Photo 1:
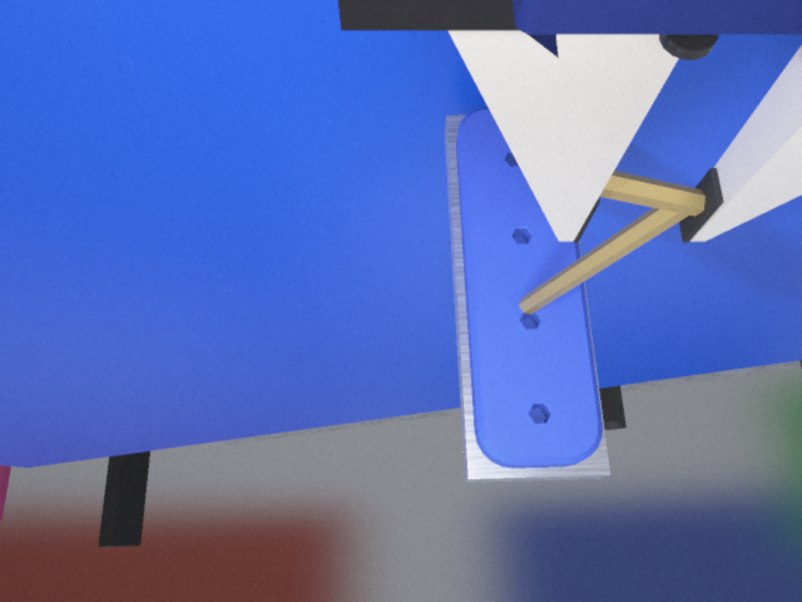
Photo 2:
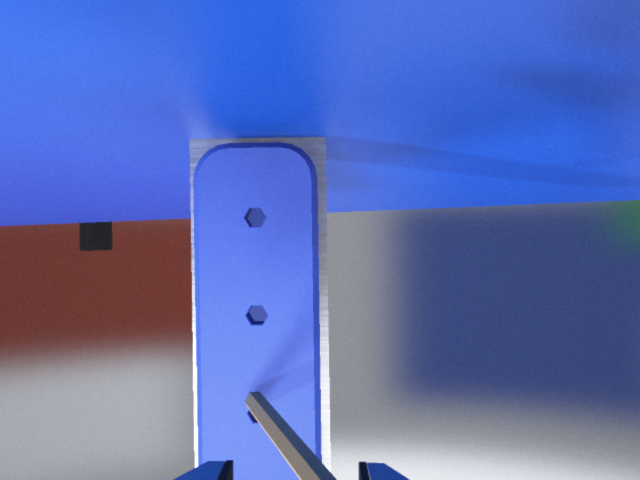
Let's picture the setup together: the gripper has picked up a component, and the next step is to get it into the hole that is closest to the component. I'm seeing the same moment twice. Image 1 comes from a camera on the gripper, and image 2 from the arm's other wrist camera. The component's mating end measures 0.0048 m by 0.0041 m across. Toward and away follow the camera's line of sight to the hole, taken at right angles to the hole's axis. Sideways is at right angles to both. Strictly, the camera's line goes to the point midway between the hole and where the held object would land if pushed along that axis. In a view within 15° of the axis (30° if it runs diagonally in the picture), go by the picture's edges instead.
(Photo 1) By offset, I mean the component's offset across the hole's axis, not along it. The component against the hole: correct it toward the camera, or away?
toward the camera
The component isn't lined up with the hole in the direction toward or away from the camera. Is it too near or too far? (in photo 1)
Too far
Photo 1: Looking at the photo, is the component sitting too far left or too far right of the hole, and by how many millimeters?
Too far left, 3 mm
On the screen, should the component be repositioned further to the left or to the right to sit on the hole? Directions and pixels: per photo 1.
It should be repositioned further to the right.
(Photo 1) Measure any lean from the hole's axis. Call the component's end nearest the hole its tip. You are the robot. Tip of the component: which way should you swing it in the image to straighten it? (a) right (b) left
a
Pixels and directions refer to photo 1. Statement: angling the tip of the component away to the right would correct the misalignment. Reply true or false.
true
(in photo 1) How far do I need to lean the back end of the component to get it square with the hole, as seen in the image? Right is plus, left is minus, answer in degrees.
-17°
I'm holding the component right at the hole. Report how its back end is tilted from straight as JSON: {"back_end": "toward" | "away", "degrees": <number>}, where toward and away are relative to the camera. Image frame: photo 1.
{"back_end": "away", "degrees": 11}
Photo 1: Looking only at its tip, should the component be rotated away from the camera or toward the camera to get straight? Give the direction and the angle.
Away from the camera, 11°
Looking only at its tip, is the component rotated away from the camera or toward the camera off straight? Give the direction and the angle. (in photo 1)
Toward the camera, 11°
